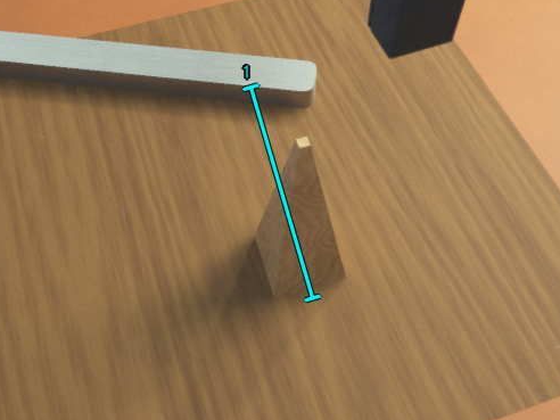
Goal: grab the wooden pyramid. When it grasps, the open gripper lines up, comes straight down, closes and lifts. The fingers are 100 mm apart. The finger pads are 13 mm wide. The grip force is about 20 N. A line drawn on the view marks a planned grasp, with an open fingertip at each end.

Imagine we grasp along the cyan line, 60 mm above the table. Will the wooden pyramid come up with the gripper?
Yes
